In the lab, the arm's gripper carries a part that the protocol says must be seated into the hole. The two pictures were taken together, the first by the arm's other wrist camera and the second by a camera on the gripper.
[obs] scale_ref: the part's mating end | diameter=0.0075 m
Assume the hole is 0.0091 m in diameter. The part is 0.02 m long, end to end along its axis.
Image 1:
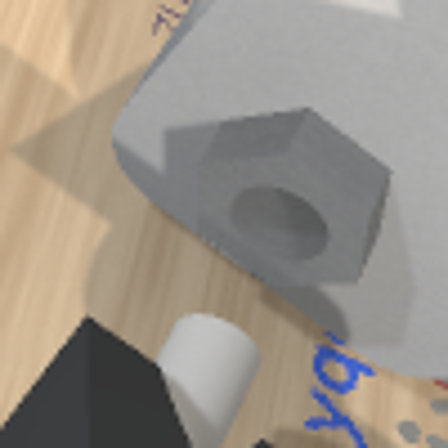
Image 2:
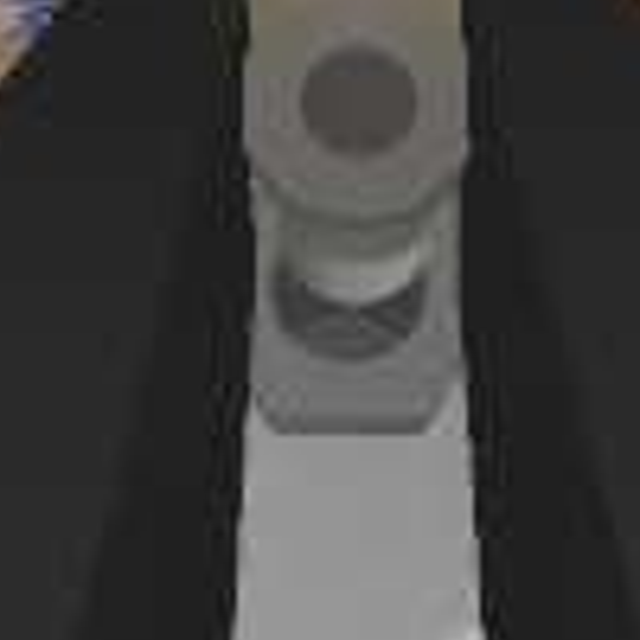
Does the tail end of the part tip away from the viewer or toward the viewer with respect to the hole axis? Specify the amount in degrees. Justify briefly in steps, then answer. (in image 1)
Tip at (216, 346)
10 mm back along its center line: (166, 445)
If it were straight, that would be at (166, 445)
The difference has a component of 0.0 px toward the viewer
At about 6.19 px/mm, that's 0.0 / 6.19 = 0.0 mm
Its tail end leans asin(0.0 / 10) = 0° that way
So: 0°
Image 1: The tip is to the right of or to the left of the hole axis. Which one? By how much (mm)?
0.0 mm
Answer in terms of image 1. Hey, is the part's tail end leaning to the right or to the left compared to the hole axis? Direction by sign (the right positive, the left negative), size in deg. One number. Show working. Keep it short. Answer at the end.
Tip at (216, 346)
10 mm back along its center line: (166, 445)
If it were straight, that would be at (166, 445)
The difference has a component of 0.0 px to the left
At about 13.31 px/mm, that's 0.0 / 13.31 = 0.0 mm
Its tail end leans asin(0.0 / 10) = 0° that way
So: 0
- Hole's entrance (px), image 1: (278, 224)
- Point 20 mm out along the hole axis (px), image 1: (188, 401)
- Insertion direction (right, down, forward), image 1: [0.44, -0.71, 0.55]
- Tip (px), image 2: (354, 231)
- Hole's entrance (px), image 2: (348, 286)
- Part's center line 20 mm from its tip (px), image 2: (358, 104)
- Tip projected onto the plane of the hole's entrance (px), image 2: (351, 298)
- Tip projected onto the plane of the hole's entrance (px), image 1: (281, 219)
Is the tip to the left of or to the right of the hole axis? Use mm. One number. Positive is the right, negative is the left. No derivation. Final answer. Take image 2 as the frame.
0.2
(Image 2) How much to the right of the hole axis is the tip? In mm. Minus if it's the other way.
0.2
